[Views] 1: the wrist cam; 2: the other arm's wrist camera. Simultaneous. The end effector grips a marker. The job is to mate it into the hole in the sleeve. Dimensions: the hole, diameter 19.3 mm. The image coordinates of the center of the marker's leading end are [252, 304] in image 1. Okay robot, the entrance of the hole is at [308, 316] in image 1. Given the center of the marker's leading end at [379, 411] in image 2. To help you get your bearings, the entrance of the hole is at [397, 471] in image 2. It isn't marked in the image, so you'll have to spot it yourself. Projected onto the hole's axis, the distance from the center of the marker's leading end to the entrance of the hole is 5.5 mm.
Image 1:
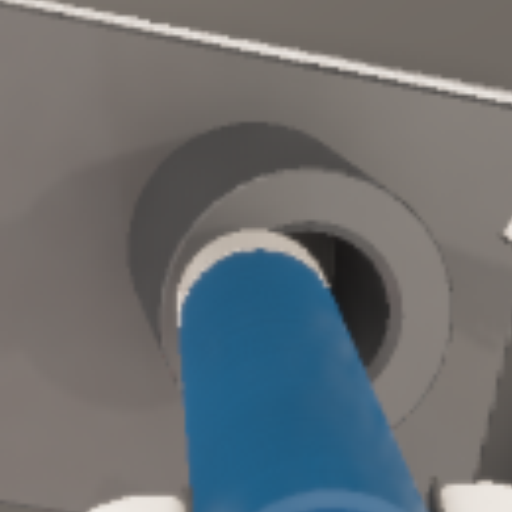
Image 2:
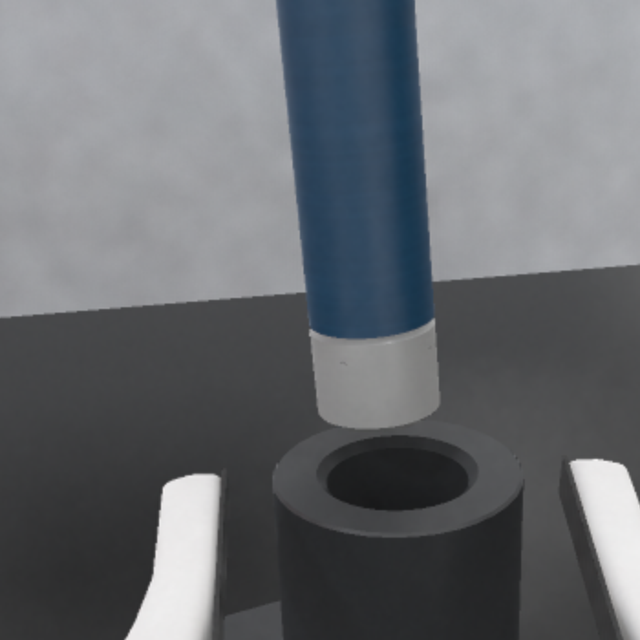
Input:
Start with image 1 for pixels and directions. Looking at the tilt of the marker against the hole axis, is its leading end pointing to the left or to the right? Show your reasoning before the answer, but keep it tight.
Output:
Leading end at [252, 304]
50 mm back along its center line: [278, 408]
If it were straight, that would be at [322, 404]
The difference has a component of 44.0 px to the left
At about 11.09 px/mm, that's 44.0 / 11.09 = 4.0 mm
Its back end leans asin(4.0 / 50) = 5° that way, so its leading end points to the right
Answer: Right

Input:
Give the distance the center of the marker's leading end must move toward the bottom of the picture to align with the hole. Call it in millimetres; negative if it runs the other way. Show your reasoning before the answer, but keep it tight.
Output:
Leading end at [252, 304], hole at [308, 316]
Gap along the axis ≈ 5.5 mm
Pushed straight in, it lands at [246, 295]
Its miss has a component of 22.8 px toward the top of the picture
Scale that way ≈ 8.69 px/mm
Offset = 22.8 / 8.69 = 2.6 mm
Answer: 2.6

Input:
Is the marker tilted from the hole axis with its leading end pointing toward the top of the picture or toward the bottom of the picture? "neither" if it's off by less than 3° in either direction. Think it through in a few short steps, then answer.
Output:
Leading end at [252, 304]
50 mm back along its center line: [278, 408]
If it were straight, that would be at [322, 404]
The difference has a component of 3.4 px toward the bottom of the picture
At about 10.92 px/mm, that's 3.4 / 10.92 = 0.3 mm
Its back end leans asin(0.3 / 50) = 0° that way
Answer: neither

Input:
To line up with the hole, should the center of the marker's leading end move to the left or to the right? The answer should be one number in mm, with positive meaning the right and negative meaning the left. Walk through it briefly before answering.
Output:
Leading end at [252, 304], hole at [308, 316]
Gap along the axis ≈ 5.5 mm
Pushed straight in, it lands at [246, 295]
Its miss has a component of 61.8 px to the left
Scale that way ≈ 8.73 px/mm
Offset = 61.8 / 8.73 = 7.1 mm
Answer: 7.1
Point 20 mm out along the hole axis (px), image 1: [336, 352]
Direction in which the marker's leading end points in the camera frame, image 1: [-0.02, -0.26, 0.97]
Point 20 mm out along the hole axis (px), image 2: [394, 332]
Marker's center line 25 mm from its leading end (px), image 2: [364, 234]
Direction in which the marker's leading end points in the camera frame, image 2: [0.09, 0.91, 0.40]
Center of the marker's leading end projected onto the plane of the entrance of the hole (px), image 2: [380, 447]

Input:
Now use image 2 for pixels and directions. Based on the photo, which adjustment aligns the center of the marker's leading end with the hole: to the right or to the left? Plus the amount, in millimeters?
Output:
2.2 mm right
